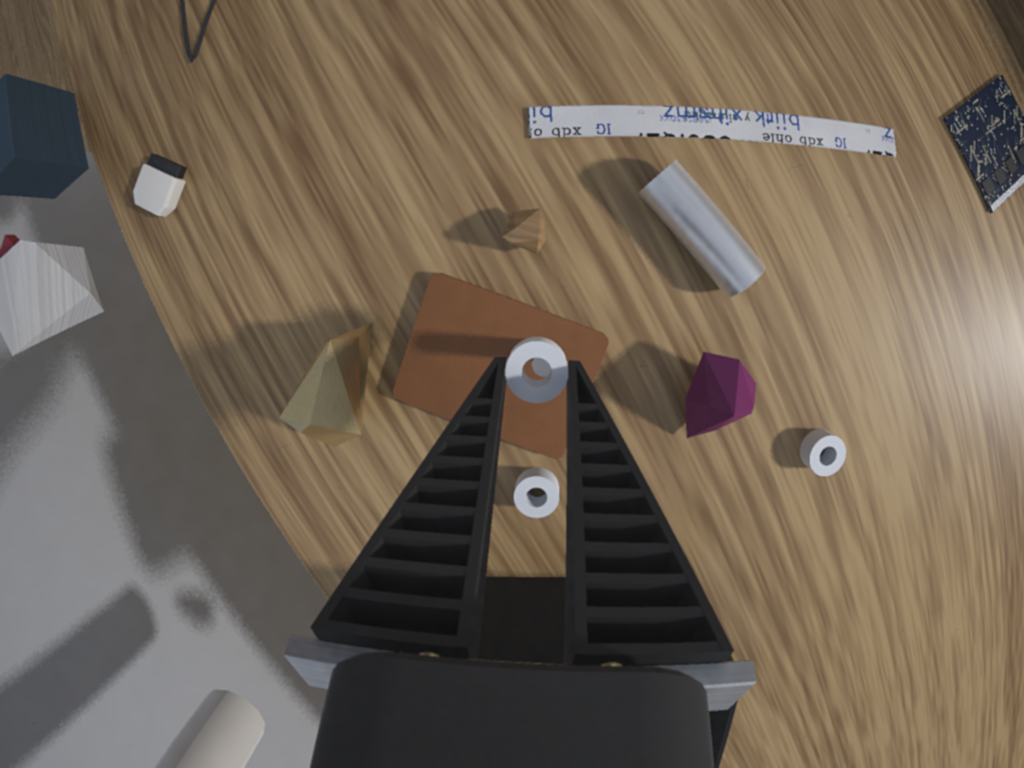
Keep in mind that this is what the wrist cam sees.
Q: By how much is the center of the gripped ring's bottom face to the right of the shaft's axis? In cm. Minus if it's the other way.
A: -0.25

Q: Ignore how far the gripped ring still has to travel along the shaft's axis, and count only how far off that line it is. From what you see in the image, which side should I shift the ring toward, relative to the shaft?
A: The right

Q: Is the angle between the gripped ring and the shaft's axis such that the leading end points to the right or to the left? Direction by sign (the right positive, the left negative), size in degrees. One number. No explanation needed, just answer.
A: -1

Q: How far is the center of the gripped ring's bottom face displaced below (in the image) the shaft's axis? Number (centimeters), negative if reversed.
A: -0.15

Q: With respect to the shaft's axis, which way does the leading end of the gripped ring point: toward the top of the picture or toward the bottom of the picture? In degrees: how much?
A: 0°

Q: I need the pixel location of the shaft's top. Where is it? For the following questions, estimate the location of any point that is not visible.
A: (544, 364)

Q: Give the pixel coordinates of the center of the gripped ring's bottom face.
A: (537, 366)

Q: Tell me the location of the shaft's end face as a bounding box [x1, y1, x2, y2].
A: [532, 352, 556, 376]

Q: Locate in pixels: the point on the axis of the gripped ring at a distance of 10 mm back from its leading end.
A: (536, 370)

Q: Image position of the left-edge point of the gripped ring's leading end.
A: (507, 365)

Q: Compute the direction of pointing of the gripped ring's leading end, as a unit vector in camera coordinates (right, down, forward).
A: [0.05, -0.20, 0.98]

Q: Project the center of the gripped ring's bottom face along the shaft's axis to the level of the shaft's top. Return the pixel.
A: (537, 360)

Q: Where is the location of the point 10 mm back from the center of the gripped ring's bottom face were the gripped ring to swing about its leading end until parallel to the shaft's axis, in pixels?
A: (536, 370)

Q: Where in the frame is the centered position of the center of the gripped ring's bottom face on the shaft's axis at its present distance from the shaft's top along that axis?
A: (544, 370)
